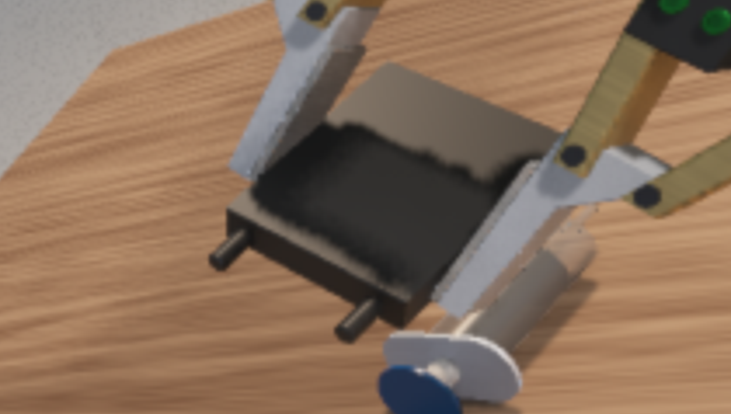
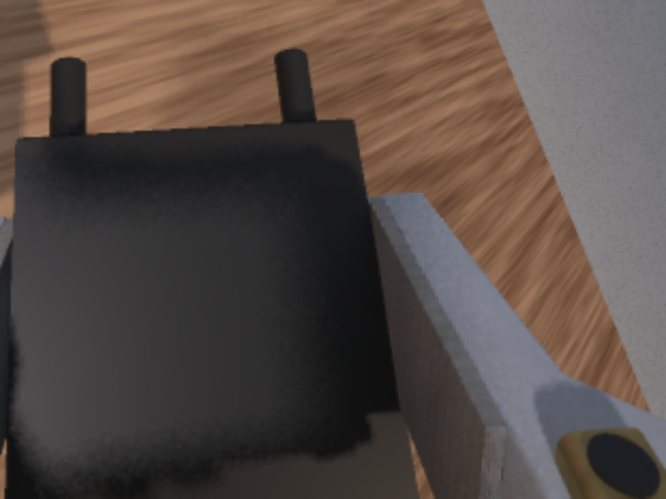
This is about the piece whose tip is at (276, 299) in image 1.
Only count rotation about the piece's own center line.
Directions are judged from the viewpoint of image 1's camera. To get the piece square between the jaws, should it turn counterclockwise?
no

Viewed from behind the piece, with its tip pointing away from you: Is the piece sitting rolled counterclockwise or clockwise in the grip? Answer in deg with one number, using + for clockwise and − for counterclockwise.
8
